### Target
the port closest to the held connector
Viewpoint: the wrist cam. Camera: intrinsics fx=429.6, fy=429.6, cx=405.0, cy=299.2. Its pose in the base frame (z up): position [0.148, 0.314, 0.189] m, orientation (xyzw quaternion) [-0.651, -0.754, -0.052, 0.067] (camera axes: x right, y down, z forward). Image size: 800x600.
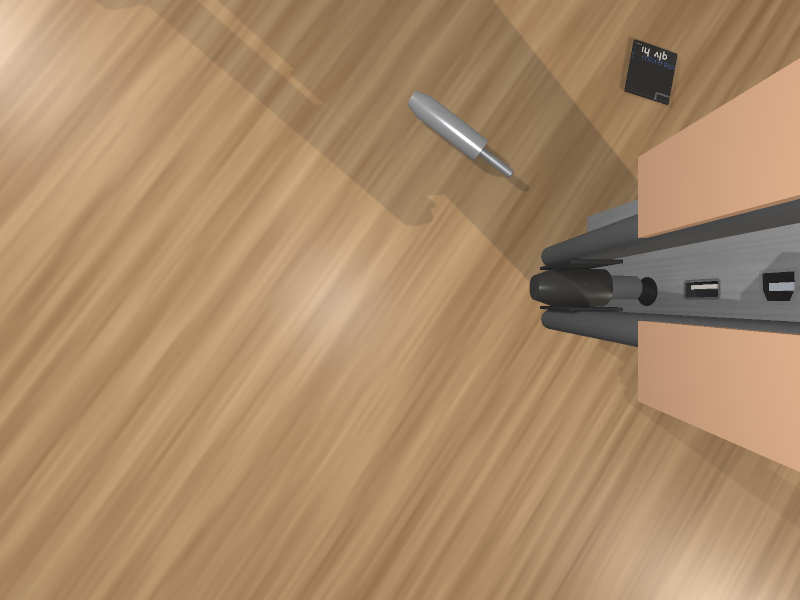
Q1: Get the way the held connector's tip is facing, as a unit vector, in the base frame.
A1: [-0.15, 0.99, 0.07]

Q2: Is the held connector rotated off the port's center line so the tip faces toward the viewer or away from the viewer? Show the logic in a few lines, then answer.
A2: Tip at [637, 287]
30 mm back along its center line: [561, 287]
If it were straight, that would be at [564, 287]
The difference has a component of 3.1 px away from the viewer
At about 1.44 px/mm, that's 3.1 / 1.44 = 2.2 mm
Its tail end leans asin(2.2 / 30) = 4° that way, so its tip points toward the viewer
=> Toward

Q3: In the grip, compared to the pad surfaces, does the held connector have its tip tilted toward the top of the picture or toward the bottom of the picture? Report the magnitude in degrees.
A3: 0°

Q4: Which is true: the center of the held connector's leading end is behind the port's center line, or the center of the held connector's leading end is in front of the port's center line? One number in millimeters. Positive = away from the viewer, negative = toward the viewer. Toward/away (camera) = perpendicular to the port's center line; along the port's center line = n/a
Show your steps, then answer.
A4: Tip at [637, 287], port at [646, 291]
Gap along the axis ≈ 4.8 mm
Pushed straight in, it lands at [649, 287]
Its miss has a component of 2.4 px toward the viewer
Scale that way ≈ 1.91 px/mm
Offset = 2.4 / 1.91 = 1.3 mm
=> -1.3

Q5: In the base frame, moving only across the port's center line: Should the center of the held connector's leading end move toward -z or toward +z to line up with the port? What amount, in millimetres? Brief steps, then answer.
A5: Move toward the bottom of the picture ≈ 1.5 mm, along [0.99, 0.14, -0.04]
Move away from the viewer ≈ 1.2 mm, along [-0.04, -0.01, -1.00]
z: 1.5 × -0.04 + 1.2 × -1.0 = -1.3 mm
=> -z, 1.3 mm

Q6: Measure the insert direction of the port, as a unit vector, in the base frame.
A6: [-0.14, 0.99, 0.00]

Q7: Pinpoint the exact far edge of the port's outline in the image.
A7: [638, 291]

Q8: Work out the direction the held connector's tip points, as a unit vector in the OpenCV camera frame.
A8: [1.00, 0.00, 0.10]

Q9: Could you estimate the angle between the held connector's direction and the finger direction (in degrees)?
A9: 84°
